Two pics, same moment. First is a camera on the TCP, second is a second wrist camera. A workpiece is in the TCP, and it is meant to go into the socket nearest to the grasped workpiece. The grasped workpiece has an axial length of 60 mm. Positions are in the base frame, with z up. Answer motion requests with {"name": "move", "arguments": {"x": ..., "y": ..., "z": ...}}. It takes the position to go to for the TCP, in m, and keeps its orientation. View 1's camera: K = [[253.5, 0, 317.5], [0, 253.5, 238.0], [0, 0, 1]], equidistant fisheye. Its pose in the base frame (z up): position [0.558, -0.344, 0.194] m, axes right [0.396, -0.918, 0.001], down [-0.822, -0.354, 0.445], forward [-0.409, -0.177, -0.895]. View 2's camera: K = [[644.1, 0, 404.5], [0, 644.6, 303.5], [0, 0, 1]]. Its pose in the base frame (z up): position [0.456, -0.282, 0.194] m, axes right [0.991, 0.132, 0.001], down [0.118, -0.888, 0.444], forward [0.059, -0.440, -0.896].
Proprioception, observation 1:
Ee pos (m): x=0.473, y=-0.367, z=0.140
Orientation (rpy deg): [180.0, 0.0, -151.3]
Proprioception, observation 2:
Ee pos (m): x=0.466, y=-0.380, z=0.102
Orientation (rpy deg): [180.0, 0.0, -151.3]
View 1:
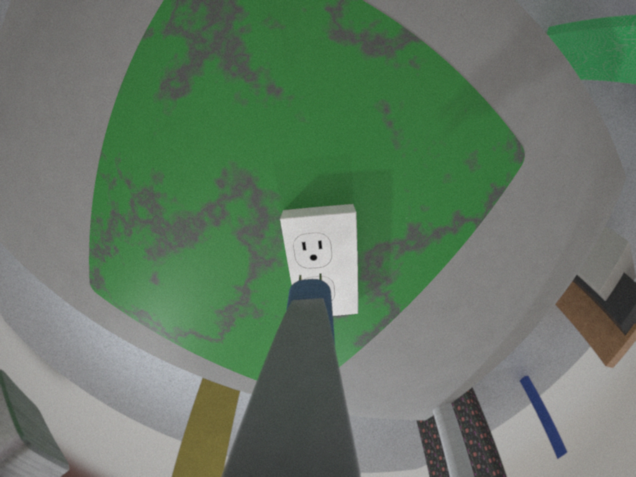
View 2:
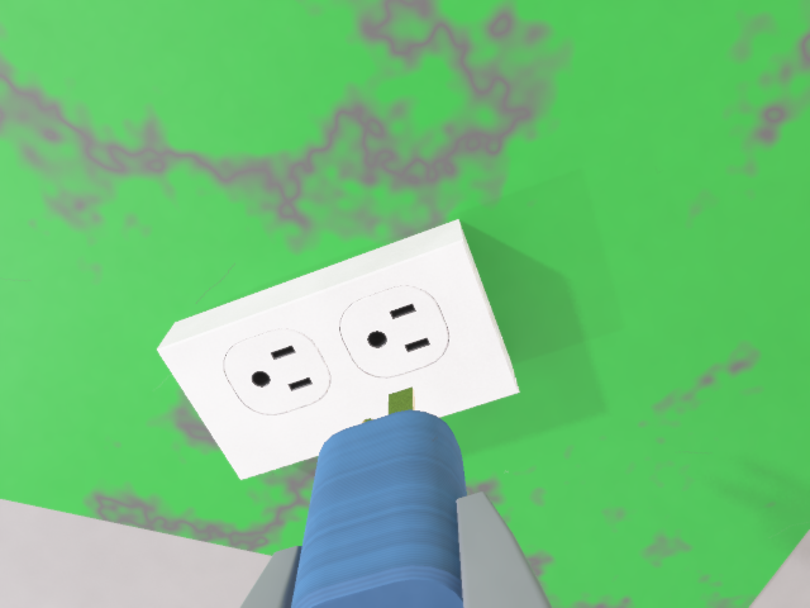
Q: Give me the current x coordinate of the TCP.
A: 0.466
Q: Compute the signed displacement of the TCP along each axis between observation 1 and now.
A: x=-0.007, y=-0.013, z=-0.038
